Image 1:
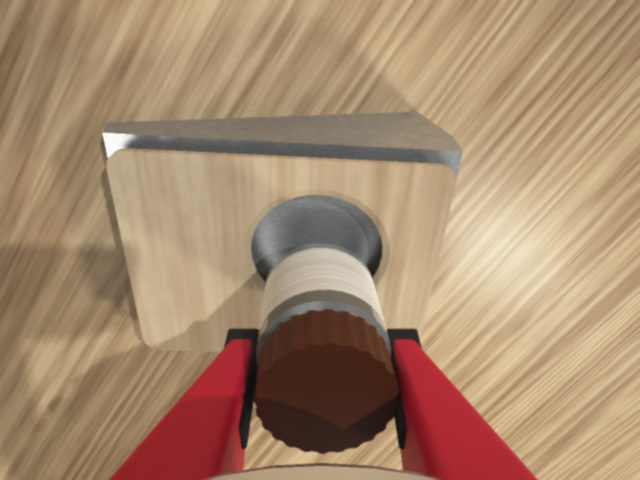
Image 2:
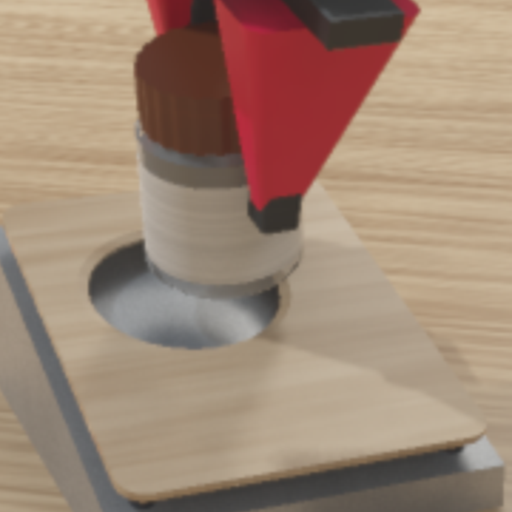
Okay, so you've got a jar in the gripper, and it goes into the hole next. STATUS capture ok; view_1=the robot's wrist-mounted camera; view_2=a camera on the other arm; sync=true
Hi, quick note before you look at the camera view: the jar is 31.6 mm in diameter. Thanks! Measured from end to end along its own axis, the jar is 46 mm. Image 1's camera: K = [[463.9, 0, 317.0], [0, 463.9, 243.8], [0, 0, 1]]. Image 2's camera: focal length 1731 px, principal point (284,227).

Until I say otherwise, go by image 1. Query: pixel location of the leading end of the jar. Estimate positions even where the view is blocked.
(319,288)
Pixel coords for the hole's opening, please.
(316,255)
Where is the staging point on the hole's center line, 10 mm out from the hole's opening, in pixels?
(316,275)
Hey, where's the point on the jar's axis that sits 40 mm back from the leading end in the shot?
(325,383)
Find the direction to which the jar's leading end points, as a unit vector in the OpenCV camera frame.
[-0.03, -0.43, 0.90]
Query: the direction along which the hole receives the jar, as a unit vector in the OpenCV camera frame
[0.01, -0.54, 0.84]
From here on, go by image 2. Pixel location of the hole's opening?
(184,286)
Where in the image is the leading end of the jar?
(225,258)
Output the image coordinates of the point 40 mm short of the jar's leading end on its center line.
(215,84)
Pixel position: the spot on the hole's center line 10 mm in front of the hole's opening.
(188,245)
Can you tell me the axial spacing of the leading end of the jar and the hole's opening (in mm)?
4.7 mm
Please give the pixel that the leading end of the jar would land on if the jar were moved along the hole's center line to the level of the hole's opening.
(223,277)
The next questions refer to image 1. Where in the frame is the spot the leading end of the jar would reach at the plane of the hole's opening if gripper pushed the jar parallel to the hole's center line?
(319,279)
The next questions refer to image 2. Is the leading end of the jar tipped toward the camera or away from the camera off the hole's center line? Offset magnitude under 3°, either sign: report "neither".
neither
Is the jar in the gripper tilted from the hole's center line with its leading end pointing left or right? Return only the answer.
Right
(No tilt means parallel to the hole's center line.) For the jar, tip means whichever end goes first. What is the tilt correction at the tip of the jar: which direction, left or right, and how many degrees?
Left, 8°
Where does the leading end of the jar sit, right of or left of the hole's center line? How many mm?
Right, 7.6 mm
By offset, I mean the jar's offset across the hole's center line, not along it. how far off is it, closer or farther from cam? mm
farther, 4.3 mm
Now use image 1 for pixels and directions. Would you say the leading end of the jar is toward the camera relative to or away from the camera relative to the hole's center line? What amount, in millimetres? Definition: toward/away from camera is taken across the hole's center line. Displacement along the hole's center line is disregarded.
Away, 8.7 mm
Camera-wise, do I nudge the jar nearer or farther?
nearer
